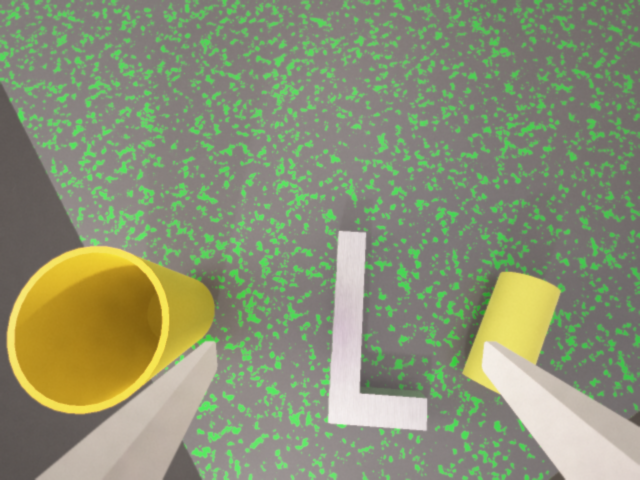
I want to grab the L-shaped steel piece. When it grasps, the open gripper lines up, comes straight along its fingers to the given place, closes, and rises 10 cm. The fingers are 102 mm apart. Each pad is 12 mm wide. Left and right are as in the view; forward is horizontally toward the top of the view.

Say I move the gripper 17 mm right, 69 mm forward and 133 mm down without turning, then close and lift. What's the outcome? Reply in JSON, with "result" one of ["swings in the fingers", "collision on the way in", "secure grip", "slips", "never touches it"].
{"result": "swings in the fingers"}

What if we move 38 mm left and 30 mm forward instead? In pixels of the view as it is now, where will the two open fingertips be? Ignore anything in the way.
(127, 276) and (381, 276)

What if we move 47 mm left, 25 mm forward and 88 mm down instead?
(195, 288) and (343, 288)
